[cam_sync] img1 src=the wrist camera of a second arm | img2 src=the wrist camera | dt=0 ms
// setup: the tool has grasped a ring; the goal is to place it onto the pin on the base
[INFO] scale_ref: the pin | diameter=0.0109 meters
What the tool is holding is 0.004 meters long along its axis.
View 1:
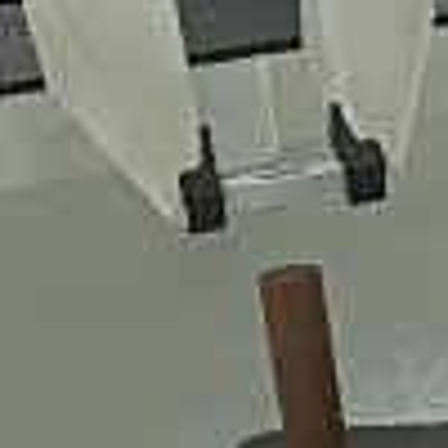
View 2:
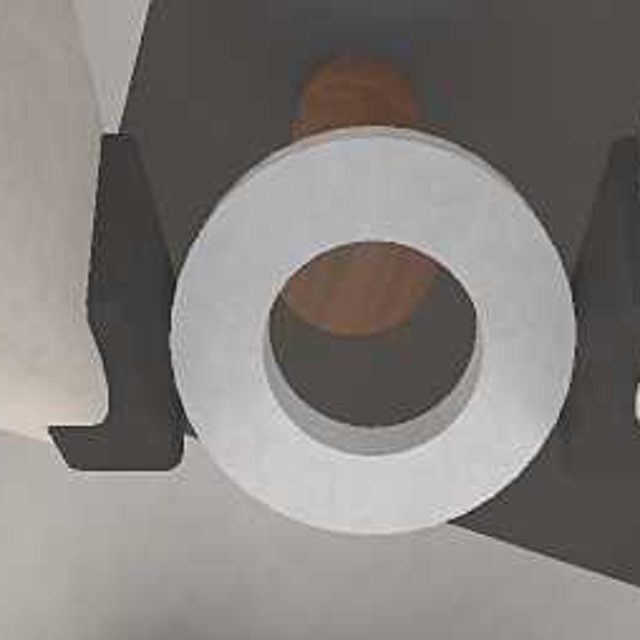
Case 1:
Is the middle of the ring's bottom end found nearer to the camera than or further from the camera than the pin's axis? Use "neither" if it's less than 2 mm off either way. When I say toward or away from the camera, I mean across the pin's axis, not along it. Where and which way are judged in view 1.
neither

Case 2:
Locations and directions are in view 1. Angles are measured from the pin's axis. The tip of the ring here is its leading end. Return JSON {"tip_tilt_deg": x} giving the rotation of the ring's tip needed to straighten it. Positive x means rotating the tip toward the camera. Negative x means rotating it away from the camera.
{"tip_tilt_deg": -5}

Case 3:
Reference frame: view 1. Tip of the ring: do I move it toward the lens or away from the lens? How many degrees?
Away from the lens, 5°

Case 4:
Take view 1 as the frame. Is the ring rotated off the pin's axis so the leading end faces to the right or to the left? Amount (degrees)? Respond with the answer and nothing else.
0°
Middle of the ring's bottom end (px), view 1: [285, 198]
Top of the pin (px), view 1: [289, 273]
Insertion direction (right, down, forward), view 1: [0.14, 0.97, 0.22]
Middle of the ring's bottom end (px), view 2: [372, 329]
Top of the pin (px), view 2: [352, 253]
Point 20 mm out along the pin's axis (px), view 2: [346, 382]
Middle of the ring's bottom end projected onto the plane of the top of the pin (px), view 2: [372, 253]
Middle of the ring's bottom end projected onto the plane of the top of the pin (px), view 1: [296, 272]
